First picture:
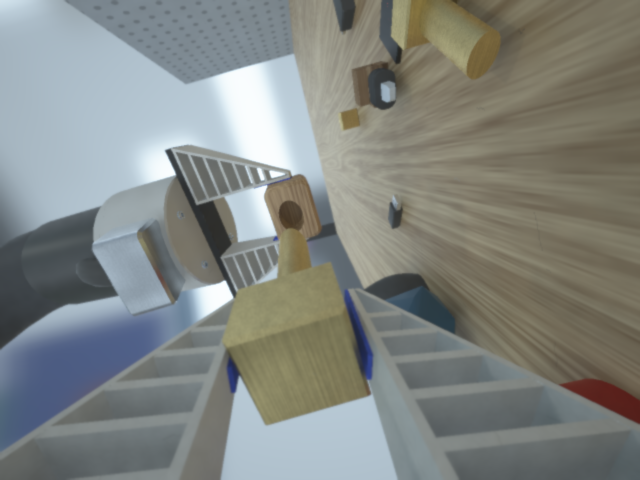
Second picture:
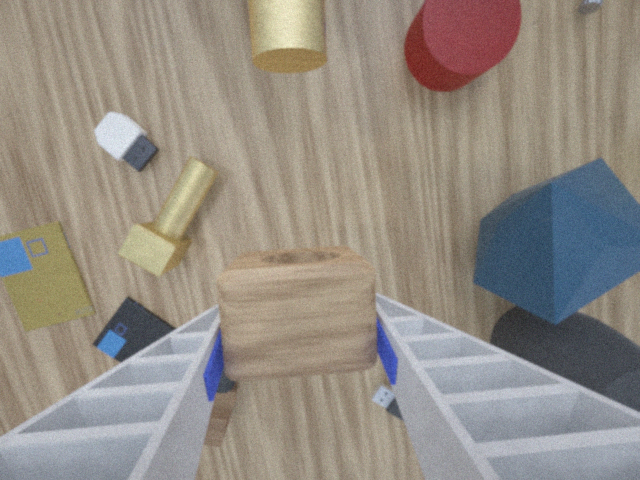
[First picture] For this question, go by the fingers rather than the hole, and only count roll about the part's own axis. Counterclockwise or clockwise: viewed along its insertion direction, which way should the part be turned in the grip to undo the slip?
It should be turned clockwise in the grip.

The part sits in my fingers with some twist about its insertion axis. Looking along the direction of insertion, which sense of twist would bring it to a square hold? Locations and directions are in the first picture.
Clockwise

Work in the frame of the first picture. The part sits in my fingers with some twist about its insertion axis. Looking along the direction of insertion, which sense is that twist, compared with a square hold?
Counterclockwise
